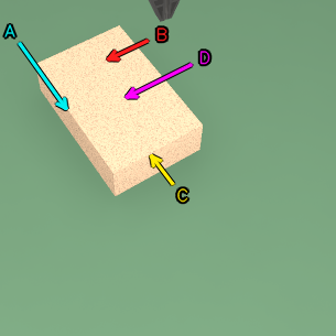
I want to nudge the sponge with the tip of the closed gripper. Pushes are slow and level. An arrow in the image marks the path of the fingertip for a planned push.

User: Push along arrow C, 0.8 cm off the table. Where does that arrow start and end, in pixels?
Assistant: From (172, 183) to (151, 156)

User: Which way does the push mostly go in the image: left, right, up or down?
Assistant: up

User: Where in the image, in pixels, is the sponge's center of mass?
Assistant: (117, 106)

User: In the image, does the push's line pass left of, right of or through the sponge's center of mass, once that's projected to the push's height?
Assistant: Through it

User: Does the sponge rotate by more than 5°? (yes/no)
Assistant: no
